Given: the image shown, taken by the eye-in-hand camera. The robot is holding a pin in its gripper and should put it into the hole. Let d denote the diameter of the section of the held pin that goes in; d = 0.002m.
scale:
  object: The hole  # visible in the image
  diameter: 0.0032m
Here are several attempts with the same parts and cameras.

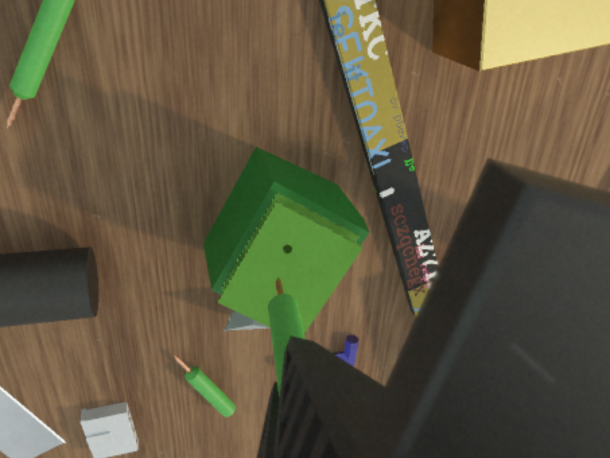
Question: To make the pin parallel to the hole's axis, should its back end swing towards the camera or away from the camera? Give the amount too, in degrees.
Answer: 3° towards
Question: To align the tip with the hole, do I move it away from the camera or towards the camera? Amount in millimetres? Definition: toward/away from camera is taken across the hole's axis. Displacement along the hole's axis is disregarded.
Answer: 1.0 mm away
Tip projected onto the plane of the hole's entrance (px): (279,246)

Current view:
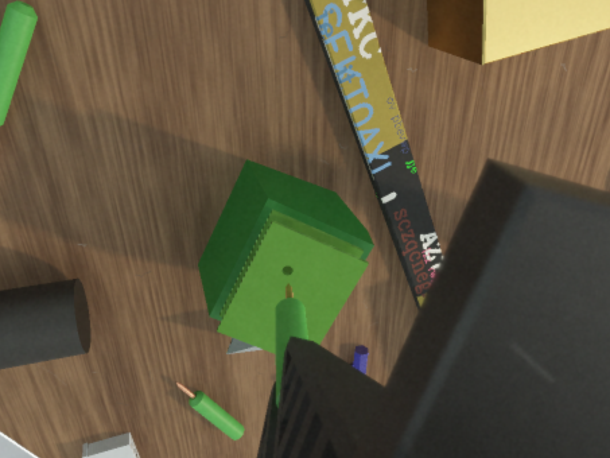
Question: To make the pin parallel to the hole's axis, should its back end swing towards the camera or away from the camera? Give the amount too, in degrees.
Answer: 0°
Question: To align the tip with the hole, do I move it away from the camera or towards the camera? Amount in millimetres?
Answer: 0.0 mm
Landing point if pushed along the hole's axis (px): (287,270)

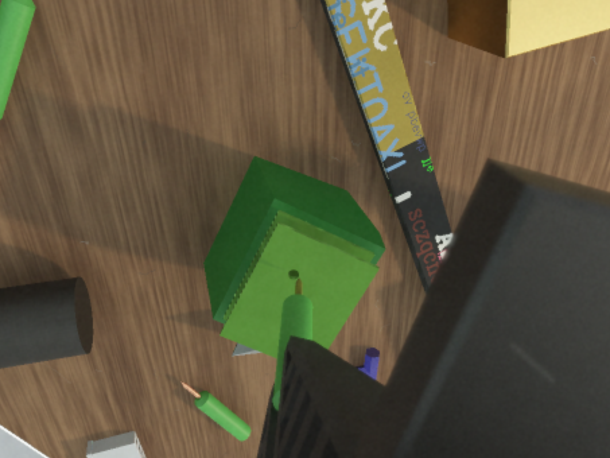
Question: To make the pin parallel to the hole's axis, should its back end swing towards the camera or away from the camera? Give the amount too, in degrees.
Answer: 1° towards
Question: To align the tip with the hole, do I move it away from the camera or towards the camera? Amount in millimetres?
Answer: 0.4 mm towards
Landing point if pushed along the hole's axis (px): (299,275)

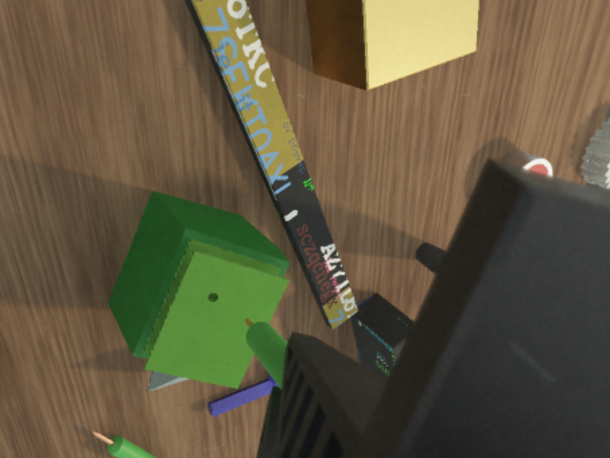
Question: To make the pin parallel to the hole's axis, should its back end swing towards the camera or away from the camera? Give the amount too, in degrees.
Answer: 10° away
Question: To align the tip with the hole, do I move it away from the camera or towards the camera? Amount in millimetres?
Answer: 4.0 mm towards
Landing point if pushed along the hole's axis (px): (237,299)

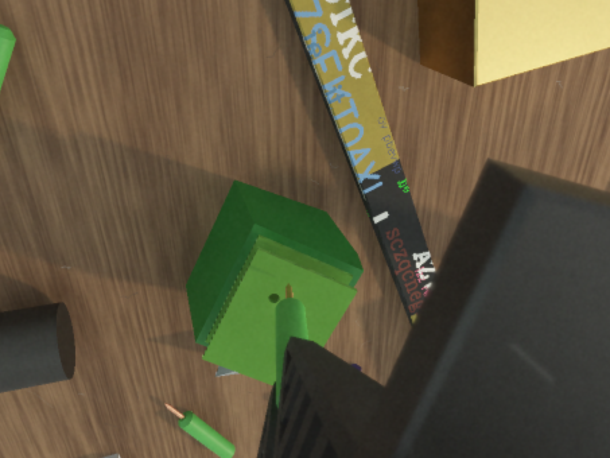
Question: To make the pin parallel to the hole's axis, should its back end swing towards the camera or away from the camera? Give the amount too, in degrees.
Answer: 0°
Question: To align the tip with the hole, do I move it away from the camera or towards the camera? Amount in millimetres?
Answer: 5.4 mm away
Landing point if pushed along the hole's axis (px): (288,281)

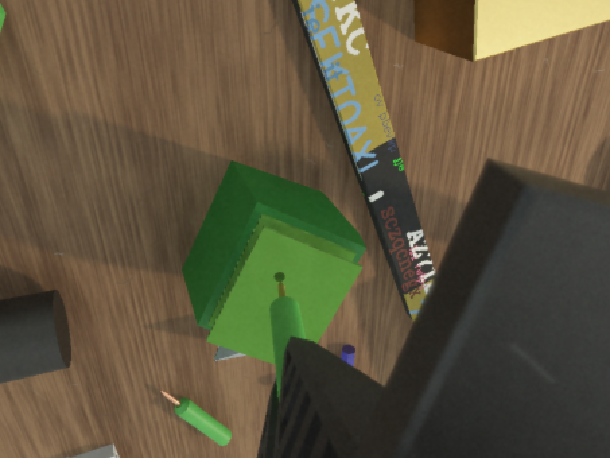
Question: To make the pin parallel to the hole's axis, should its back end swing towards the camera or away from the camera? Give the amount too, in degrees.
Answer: 0°
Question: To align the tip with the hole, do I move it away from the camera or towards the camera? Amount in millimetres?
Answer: 0.0 mm
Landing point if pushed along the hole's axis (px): (279,276)

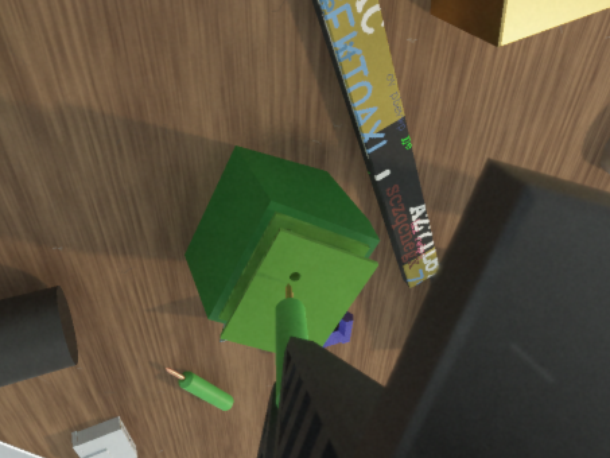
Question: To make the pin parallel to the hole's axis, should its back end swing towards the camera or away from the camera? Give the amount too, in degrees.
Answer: 11° away
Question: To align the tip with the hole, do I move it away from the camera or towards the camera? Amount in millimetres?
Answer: 1.7 mm towards
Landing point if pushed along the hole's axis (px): (288,283)

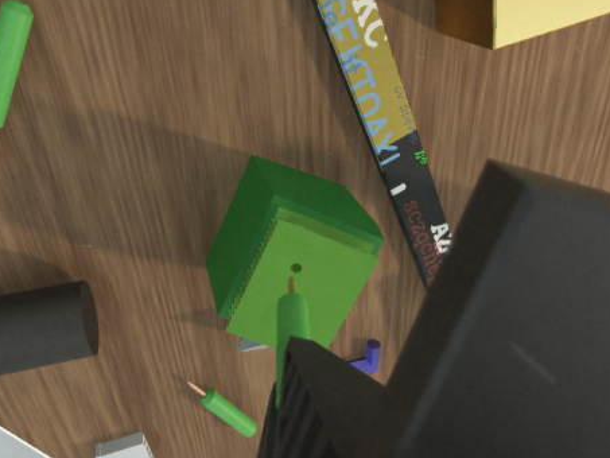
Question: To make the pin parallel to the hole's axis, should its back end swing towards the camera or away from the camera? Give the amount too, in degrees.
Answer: 2° towards
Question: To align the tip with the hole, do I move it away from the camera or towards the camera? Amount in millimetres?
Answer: 0.3 mm away
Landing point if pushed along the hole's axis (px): (290,267)
